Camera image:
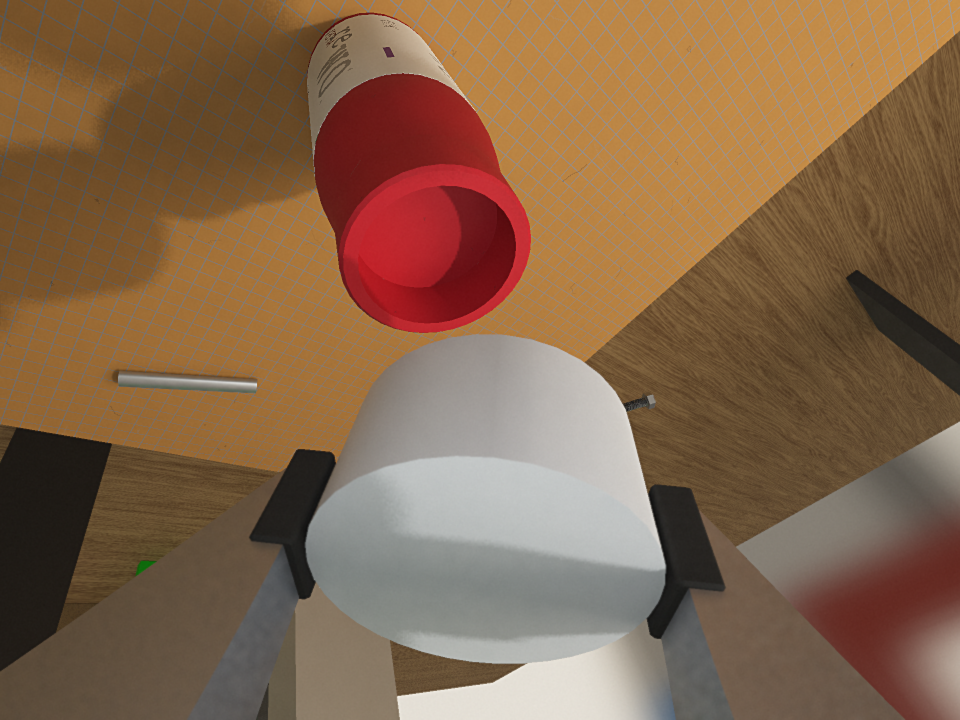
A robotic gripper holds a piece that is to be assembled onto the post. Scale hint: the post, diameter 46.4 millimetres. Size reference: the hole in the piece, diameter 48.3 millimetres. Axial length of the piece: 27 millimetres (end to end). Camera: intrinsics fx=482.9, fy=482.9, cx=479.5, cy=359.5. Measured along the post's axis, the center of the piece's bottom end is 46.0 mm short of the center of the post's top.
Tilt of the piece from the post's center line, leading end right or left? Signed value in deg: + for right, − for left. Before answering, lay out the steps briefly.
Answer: Leading end at (492, 447)
20 mm back along its center line: (484, 538)
If it were straight, that would be at (526, 547)
The difference has a component of 35.8 px left
At about 6.22 px/mm, that's 35.8 / 6.22 = 5.8 mm
Its rear end leans asin(5.8 / 20) = 17° that way, so its leading end points right
Final answer: 17

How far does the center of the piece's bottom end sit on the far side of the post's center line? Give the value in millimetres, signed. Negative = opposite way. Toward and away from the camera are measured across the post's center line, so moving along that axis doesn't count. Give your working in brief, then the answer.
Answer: Leading end at (492, 447), post at (440, 262)
Gap along the axis ≈ 46.0 mm
Pushed straight on, it lands at (441, 299)
Its miss has a component of 36.0 px to the far side
Scale that way ≈ 3.24 px/mm
Offset = 36.0 / 3.24 = 11.1 mm
Final answer: 11.1

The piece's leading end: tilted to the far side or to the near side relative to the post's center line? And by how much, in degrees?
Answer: far side, 16°

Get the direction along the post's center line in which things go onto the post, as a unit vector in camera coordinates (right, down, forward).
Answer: [-0.26, -0.70, 0.67]

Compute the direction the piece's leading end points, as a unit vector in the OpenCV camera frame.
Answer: [0.08, -0.57, 0.82]

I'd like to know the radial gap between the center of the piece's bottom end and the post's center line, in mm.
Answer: 11.4 mm
